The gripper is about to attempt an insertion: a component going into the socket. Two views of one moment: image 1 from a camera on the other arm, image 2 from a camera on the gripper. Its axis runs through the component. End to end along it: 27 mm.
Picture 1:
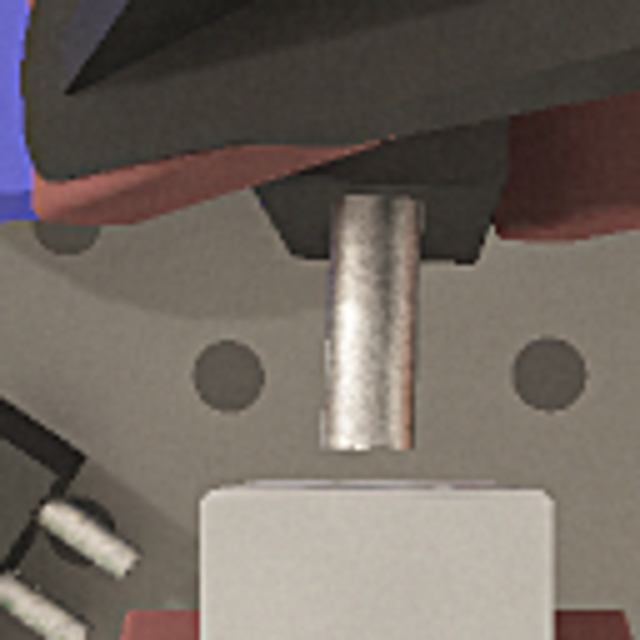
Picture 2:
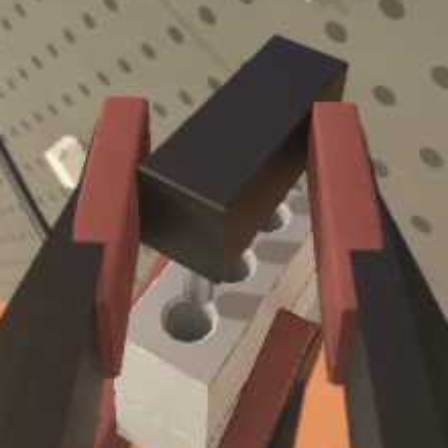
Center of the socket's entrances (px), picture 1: [376, 484]
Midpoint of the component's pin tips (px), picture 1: [372, 448]
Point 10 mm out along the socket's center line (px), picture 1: [376, 310]
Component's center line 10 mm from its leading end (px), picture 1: [378, 279]
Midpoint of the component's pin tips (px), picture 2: [239, 239]
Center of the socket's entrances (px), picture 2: [230, 261]
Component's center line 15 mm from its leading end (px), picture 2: [247, 171]
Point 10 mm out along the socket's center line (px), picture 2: [233, 216]
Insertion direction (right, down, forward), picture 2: [-0.03, 0.85, 0.53]
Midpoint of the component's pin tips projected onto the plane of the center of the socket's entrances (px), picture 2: [238, 248]
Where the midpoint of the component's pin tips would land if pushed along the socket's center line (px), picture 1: [372, 483]

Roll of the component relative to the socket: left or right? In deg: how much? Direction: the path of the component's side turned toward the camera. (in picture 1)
0.9 deg left

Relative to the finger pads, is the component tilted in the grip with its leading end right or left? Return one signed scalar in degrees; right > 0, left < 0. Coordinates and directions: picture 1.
-3.1

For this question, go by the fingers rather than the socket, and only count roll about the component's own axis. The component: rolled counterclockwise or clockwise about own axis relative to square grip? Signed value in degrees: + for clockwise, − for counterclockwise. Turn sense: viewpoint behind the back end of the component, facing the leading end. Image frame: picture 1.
30.0

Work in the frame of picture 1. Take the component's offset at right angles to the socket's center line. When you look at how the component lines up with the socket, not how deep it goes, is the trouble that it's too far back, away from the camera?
Yes

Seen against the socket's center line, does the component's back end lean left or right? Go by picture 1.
Right

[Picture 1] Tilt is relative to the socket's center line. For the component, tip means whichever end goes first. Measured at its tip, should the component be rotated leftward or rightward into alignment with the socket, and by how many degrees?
Rightward, 2.0°
